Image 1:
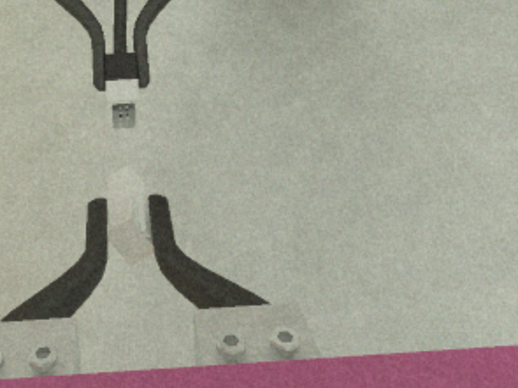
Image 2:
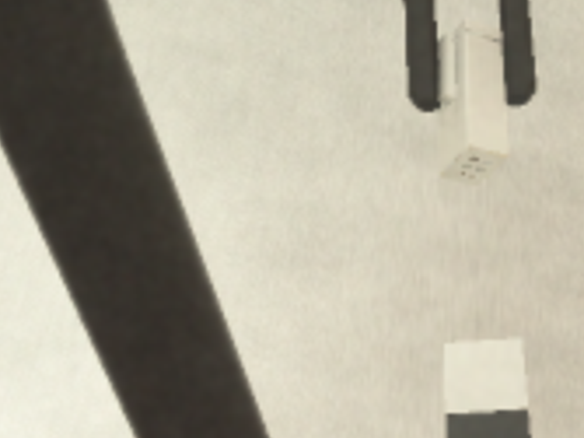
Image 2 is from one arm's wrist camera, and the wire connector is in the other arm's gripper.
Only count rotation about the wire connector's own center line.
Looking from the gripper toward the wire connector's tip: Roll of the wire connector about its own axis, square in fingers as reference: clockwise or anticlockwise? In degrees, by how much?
31° anticlockwise
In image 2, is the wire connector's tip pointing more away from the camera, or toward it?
Toward
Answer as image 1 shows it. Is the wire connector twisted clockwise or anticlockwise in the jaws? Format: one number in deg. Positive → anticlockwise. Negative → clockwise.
31
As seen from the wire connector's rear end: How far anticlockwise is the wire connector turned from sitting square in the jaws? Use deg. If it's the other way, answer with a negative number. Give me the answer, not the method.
31
